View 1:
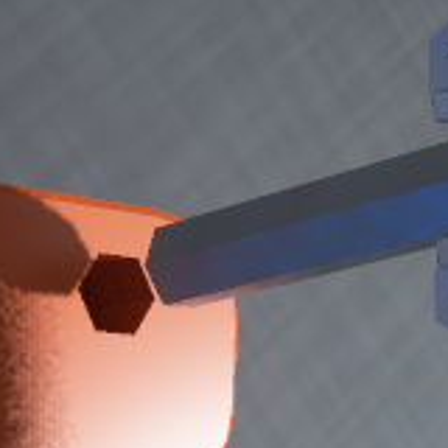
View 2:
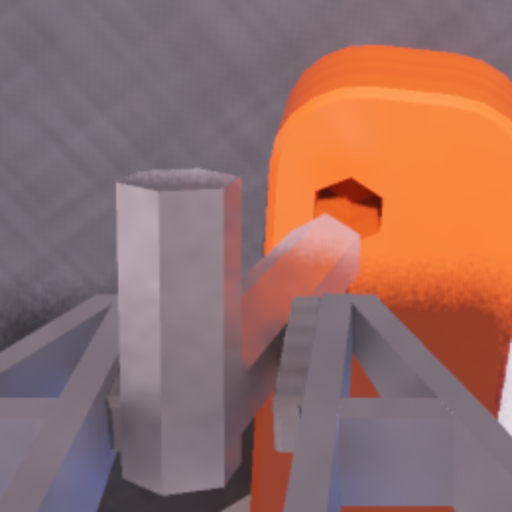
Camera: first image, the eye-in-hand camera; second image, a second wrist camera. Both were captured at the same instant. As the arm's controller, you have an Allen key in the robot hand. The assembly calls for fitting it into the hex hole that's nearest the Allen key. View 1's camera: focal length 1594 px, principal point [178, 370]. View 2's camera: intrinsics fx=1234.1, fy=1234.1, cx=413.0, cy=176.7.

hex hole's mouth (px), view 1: [117, 294]
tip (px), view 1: [170, 269]
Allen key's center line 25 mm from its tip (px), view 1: [413, 202]
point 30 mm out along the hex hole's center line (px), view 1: [322, 259]
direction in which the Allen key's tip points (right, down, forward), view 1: [-0.75, 0.16, 0.64]
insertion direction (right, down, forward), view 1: [-0.55, 0.05, 0.83]
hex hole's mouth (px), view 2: [347, 211]
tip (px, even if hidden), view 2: [326, 250]
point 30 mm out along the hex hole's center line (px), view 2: [319, 383]
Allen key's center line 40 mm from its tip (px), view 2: [201, 391]
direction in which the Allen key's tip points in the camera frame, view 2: [0.14, -0.18, 0.97]
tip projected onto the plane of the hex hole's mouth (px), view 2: [334, 209]
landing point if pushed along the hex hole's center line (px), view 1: [118, 278]
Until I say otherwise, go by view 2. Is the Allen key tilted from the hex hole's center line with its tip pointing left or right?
right
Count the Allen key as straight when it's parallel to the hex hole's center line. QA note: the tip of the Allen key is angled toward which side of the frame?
Right
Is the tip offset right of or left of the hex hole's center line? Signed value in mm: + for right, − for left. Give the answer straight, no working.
-1.4
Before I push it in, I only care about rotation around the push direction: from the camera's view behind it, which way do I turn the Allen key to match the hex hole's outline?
Clockwise
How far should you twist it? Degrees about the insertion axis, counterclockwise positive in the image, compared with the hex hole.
-6
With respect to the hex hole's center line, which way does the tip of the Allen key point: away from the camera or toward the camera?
away
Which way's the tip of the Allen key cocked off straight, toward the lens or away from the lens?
Away
